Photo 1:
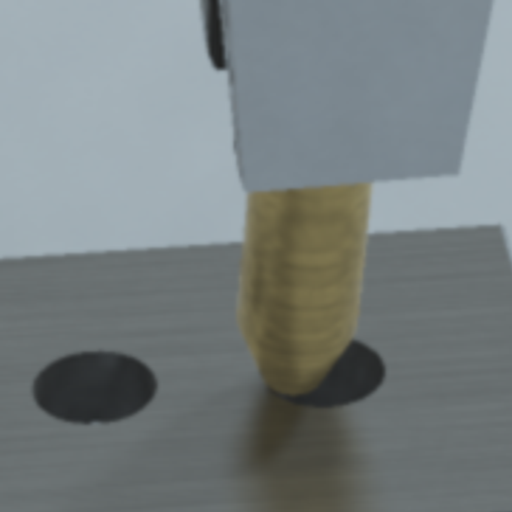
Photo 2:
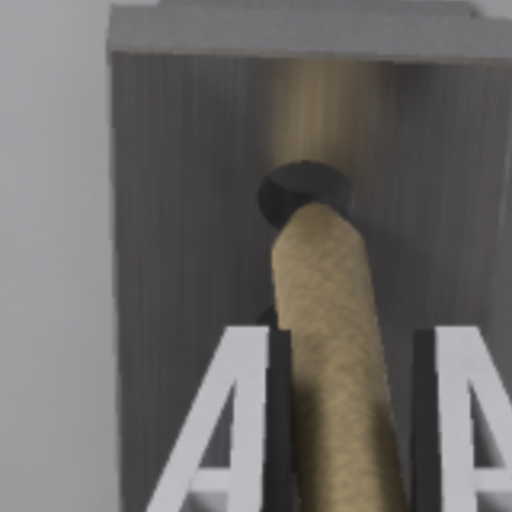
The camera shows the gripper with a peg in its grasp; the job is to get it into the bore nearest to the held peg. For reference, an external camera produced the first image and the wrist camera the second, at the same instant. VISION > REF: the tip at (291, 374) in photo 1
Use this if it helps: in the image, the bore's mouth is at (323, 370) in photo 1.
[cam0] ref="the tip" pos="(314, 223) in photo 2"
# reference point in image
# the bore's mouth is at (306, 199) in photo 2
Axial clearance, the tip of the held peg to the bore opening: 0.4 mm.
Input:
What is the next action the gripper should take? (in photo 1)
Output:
Swing the peg's back end 5.0 deg left and 4.5 deg away from the camera, pivoting on its tip. Shift the peg 2.0 mm right and 0.9 mm away from the camera. Then push it straight in.
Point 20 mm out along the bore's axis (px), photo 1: (321, 97)
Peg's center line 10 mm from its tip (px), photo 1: (303, 249)
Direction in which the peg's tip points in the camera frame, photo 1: [-0.07, 0.80, 0.59]
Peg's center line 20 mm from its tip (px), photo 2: (335, 378)
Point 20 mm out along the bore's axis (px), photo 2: (302, 369)
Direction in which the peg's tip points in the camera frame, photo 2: [-0.09, -0.61, 0.79]
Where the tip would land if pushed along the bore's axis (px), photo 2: (314, 220)
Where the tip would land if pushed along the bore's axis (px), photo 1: (291, 379)

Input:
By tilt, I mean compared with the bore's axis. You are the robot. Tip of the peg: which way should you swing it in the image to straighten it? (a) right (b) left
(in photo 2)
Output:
a

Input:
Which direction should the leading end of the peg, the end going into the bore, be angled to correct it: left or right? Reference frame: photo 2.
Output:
right

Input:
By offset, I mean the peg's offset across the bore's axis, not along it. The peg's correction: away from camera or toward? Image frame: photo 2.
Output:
Toward the camera.

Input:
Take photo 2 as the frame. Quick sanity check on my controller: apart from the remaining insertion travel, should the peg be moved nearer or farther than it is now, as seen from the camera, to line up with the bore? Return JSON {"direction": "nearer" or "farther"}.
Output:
{"direction": "nearer"}
